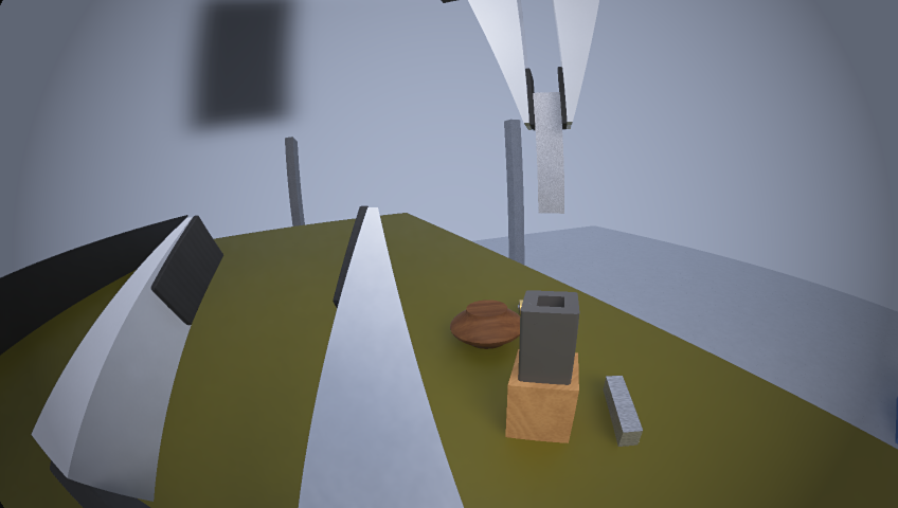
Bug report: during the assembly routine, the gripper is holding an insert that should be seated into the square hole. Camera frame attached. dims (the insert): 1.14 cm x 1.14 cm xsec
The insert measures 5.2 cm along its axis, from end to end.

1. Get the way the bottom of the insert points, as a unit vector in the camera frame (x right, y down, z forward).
[0.06, 0.97, 0.24]

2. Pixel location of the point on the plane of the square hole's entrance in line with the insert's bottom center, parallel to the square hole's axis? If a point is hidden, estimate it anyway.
(549, 300)

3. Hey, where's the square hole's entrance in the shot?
(550, 301)

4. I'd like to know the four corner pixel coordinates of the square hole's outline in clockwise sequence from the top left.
(538, 295), (564, 296), (564, 307), (536, 306)

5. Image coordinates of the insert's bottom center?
(551, 211)

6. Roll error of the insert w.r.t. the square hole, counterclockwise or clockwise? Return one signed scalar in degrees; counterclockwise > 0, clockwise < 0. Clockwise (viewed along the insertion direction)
0

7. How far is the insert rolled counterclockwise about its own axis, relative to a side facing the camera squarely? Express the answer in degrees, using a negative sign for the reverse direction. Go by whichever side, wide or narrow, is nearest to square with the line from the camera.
-1

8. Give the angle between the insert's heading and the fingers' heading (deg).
0 degrees

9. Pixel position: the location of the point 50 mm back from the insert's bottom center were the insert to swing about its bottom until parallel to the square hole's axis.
(547, 99)
